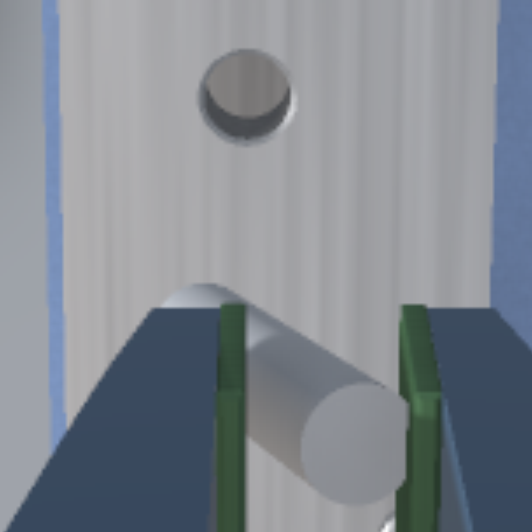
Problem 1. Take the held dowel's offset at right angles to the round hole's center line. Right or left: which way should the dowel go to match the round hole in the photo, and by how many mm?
Right, 3 mm
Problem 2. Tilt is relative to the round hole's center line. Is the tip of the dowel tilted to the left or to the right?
The tip is tilted to the left.
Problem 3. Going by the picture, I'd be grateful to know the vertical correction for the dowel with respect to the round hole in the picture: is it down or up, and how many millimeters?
Up, 7 mm
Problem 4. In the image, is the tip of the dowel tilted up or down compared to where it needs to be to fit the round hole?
down
